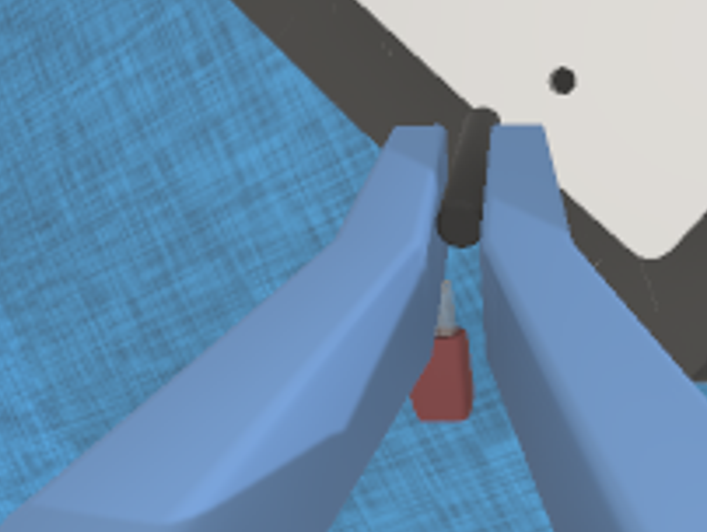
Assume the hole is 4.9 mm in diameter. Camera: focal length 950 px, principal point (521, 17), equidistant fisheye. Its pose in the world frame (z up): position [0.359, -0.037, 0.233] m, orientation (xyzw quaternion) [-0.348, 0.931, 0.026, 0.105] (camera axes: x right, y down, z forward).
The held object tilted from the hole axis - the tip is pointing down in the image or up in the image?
up
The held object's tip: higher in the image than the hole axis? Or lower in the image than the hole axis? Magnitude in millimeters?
2.8 mm lower
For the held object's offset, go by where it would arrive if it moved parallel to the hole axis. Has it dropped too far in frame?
Yes
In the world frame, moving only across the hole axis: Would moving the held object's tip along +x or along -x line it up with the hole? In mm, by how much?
1.8 mm +x
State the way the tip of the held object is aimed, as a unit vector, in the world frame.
[0.26, -0.01, -0.96]
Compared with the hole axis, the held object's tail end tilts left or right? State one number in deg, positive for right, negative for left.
11
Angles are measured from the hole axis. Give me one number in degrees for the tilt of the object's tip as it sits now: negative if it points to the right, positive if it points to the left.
+11°
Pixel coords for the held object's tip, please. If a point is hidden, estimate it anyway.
(483, 123)
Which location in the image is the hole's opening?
(562, 81)
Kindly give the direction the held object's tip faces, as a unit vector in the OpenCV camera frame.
[0.02, -0.15, 0.99]
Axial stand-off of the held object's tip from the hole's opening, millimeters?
Hard to tell when looking along the axis: about 43 to 61 mm. A side view would help.
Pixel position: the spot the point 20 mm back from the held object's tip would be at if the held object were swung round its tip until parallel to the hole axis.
(431, 140)
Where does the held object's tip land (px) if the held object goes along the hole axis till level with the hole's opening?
(561, 97)
